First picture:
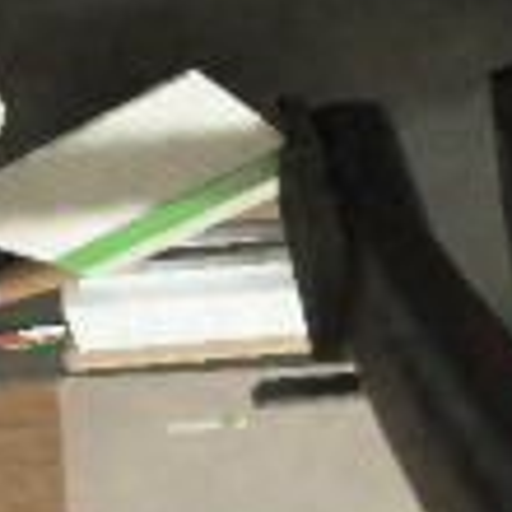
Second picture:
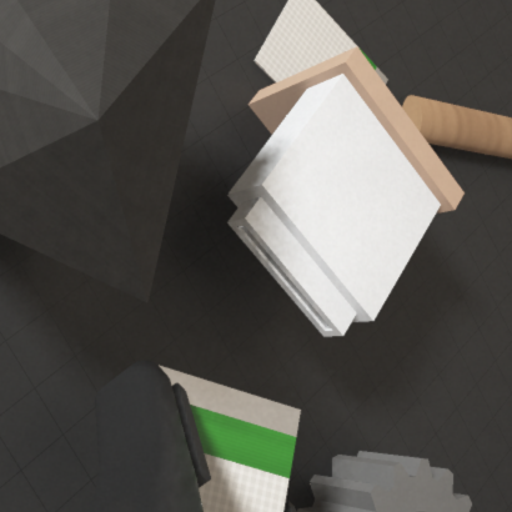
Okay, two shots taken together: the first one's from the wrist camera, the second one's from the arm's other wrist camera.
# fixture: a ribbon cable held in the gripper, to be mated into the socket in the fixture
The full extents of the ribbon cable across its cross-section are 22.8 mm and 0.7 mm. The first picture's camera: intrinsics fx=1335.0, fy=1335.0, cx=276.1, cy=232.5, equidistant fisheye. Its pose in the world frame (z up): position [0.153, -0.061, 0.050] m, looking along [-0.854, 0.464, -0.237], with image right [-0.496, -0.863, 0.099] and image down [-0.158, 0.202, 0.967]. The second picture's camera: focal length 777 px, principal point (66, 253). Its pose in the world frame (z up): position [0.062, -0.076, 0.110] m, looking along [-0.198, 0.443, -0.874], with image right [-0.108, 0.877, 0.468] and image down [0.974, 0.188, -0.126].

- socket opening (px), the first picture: (203, 249)
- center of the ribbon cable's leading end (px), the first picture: (210, 222)
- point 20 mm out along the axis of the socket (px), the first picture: (209, 197)
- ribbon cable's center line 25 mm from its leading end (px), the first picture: (78, 162)
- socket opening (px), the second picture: (286, 279)
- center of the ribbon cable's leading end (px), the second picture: (229, 387)
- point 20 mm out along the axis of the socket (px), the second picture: (222, 375)
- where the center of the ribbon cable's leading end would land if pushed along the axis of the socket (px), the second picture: (300, 279)
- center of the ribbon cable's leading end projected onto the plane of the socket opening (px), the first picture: (203, 276)

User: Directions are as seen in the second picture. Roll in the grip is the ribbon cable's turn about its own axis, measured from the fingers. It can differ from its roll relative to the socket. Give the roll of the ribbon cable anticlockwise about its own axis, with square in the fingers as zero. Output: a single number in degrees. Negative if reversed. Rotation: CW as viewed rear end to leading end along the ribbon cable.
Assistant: 16

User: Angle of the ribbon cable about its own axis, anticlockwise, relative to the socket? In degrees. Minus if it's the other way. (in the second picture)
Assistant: 15

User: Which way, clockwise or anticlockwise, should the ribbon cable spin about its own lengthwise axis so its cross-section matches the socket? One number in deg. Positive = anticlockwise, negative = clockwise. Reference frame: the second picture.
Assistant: -15

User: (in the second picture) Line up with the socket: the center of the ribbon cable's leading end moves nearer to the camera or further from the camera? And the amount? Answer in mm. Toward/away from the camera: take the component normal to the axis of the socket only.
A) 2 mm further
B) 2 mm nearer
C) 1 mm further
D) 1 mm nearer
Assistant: A

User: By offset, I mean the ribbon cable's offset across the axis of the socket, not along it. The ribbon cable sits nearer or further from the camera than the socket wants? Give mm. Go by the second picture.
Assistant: Nearer, 2 mm.

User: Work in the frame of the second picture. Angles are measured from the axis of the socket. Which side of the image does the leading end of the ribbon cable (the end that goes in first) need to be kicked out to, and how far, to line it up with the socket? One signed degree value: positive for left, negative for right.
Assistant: -21°

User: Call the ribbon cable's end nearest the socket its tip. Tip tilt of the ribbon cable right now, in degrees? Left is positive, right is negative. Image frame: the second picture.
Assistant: +21°

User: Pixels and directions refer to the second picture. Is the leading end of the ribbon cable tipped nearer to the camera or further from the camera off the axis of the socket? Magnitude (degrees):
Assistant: nearer, 12°

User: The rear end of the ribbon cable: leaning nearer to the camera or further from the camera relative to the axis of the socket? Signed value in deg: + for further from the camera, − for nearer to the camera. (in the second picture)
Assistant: 12

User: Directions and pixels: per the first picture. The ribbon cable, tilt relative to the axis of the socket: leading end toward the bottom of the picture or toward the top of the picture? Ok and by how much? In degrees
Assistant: up, 4°

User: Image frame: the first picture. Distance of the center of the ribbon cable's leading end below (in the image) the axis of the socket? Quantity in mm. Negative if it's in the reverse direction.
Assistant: 3

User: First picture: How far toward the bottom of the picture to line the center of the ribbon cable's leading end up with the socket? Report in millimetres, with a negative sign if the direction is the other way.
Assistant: -3
